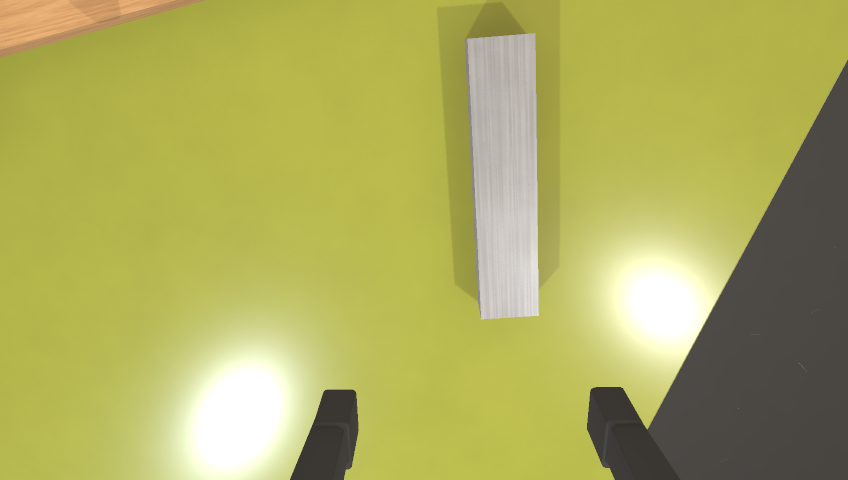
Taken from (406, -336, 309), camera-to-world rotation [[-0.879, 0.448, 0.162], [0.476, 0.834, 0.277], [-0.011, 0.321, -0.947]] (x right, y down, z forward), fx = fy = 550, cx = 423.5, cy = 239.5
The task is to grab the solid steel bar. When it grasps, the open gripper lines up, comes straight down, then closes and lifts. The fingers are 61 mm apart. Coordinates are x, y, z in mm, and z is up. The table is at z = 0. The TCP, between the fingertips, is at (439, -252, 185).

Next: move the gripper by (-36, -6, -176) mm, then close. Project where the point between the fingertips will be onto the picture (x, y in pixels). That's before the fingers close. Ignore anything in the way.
(502, 181)

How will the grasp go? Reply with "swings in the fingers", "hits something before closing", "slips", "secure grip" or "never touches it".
secure grip
